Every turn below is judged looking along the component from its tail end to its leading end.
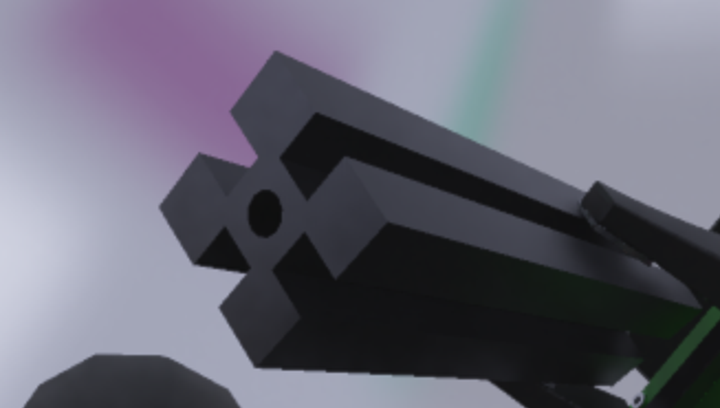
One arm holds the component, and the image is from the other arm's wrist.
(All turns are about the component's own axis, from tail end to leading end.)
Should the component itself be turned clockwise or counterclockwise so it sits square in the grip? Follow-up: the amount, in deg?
11° clockwise

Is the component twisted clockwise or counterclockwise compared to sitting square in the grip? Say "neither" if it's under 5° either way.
counterclockwise
